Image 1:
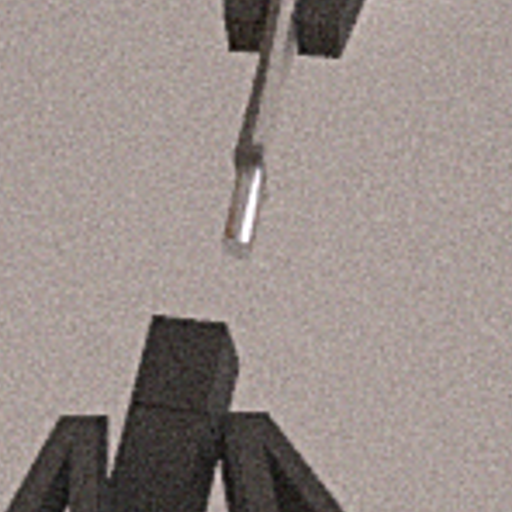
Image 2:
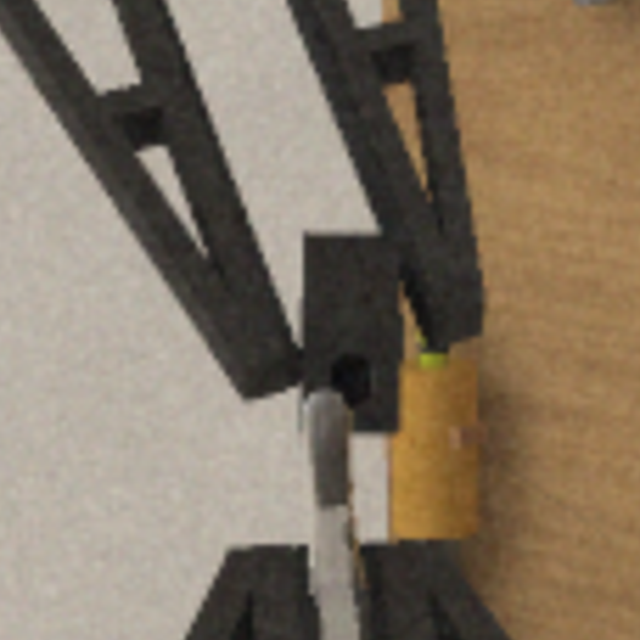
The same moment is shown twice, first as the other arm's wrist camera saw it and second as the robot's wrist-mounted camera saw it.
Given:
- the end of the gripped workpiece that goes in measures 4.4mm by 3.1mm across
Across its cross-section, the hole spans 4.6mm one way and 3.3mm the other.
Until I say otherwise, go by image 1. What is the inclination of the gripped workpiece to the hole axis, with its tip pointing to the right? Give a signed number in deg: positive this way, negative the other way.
1
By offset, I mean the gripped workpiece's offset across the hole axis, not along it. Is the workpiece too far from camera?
No
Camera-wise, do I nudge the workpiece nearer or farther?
farther
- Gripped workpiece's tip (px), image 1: (236, 248)
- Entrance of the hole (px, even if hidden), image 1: (197, 339)
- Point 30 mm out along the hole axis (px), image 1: (254, 105)
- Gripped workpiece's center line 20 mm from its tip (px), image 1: (268, 94)
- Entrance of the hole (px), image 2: (351, 381)
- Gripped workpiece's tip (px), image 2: (324, 416)
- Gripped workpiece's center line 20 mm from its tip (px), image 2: (333, 528)
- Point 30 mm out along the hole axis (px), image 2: (357, 543)
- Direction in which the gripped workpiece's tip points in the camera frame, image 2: [-0.10, -0.44, 0.89]
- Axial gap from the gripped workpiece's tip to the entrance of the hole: 10.6 mm
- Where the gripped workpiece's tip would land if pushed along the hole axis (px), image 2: (324, 365)
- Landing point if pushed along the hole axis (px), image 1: (215, 336)
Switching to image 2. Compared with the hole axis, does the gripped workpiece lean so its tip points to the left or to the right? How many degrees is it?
1° left
